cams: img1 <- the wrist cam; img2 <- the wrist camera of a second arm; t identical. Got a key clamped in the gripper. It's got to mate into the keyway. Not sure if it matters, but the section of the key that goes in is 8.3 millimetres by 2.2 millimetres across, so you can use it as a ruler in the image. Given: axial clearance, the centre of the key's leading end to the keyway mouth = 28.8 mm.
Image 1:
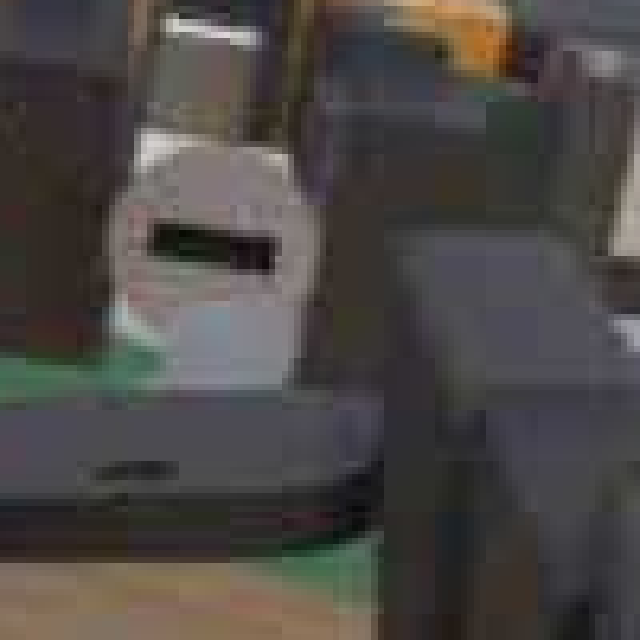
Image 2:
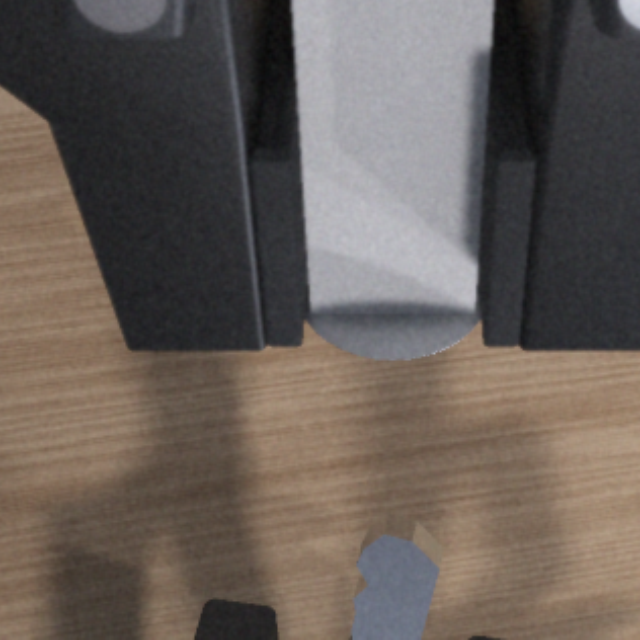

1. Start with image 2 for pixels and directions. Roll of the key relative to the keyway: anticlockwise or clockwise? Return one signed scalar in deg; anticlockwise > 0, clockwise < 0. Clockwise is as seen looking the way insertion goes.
12
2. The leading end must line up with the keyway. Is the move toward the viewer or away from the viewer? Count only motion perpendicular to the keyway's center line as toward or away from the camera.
away
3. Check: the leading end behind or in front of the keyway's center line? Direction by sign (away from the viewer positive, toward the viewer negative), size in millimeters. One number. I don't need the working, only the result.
-1
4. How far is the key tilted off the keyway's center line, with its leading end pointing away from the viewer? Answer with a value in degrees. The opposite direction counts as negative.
0
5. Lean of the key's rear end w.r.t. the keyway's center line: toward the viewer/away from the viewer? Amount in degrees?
0°
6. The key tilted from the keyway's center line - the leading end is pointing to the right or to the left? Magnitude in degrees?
7° right
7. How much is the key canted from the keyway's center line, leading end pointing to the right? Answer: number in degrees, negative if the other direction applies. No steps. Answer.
7
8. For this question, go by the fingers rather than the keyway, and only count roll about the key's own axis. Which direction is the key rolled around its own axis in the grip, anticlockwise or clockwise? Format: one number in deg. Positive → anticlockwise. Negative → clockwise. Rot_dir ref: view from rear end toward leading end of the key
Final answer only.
3
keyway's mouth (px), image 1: (212, 247)
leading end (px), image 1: (235, 317)
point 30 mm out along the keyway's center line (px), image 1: (220, 340)
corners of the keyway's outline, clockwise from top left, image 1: (151, 217), (279, 238), (273, 277), (145, 256)
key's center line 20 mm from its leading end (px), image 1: (198, 388)
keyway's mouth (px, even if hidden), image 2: (392, 285)
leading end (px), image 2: (400, 527)
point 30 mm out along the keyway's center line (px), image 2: (392, 522)
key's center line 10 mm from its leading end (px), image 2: (386, 589)
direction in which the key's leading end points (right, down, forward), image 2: [0.12, -0.75, -0.65]
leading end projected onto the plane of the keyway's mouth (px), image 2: (402, 298)
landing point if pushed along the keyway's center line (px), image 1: (225, 230)
